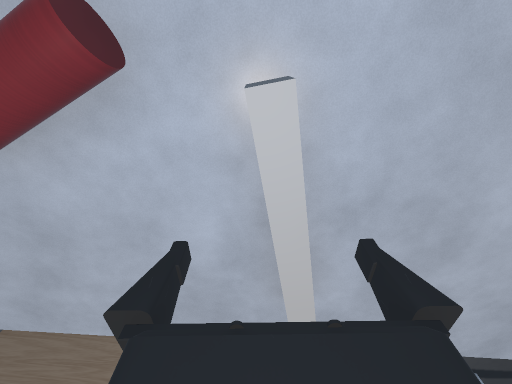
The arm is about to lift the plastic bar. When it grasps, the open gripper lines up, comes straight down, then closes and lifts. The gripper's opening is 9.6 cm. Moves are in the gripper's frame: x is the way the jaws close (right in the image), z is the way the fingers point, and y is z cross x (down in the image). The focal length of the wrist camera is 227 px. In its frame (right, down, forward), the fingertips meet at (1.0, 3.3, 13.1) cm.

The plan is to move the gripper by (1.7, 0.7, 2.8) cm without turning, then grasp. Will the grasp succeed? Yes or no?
Yes
